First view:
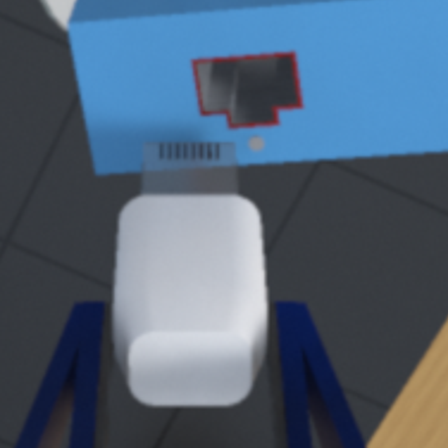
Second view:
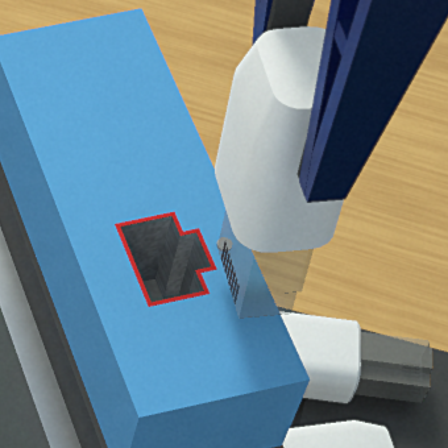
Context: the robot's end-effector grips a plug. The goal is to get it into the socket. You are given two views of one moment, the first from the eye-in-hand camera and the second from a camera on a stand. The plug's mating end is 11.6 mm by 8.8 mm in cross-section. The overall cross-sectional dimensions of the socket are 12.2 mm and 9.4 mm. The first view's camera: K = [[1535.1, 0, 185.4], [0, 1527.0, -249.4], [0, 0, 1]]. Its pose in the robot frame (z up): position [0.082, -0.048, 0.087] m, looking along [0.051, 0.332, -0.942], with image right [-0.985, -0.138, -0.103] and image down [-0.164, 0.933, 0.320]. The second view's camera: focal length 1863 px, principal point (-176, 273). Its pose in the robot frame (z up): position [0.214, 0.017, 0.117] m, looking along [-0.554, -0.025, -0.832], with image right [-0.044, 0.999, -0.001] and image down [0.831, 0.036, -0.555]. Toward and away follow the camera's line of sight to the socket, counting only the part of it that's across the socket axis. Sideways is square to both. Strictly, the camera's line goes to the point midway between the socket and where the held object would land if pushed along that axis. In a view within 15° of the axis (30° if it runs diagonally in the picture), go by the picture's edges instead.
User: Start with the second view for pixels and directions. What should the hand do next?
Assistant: Tilt the plug's back end 3 degrees right and 5 degrees closer to the camera, pivoting on its tip. Twist it 8 degrees counterclockwise, as seen from its back end. Shift the plug 11.8 mm left and 2.1 mm farther from the camera. Then slide it straight in.
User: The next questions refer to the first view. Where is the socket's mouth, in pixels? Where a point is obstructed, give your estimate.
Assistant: (247, 83)
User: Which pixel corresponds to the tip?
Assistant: (189, 163)
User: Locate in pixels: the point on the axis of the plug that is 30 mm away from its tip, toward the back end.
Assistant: (190, 321)
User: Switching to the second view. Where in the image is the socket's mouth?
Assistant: (161, 258)
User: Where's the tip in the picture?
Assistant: (253, 281)
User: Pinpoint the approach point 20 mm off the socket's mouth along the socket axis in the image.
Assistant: (186, 165)
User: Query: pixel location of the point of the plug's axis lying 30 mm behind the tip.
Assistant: (294, 114)
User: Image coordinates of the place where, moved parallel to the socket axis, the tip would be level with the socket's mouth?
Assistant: (247, 297)
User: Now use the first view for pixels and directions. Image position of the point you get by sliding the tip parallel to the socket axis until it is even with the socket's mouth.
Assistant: (192, 147)
